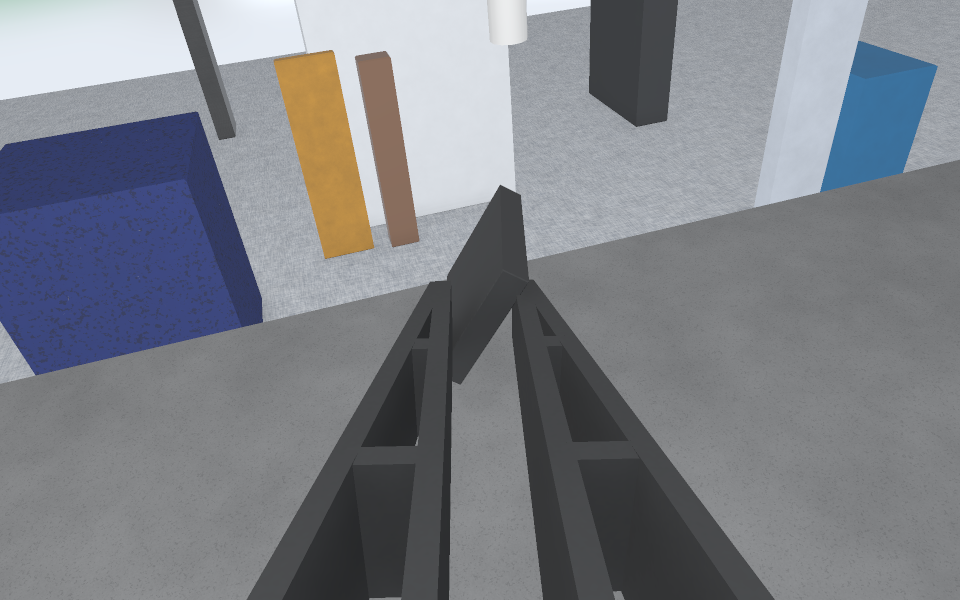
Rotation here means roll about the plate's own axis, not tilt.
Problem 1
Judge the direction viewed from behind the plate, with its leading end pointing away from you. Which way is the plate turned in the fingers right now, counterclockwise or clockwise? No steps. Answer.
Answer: Clockwise
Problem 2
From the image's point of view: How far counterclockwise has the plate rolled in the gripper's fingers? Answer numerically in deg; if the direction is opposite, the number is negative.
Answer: -28
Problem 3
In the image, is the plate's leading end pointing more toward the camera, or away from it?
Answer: Away
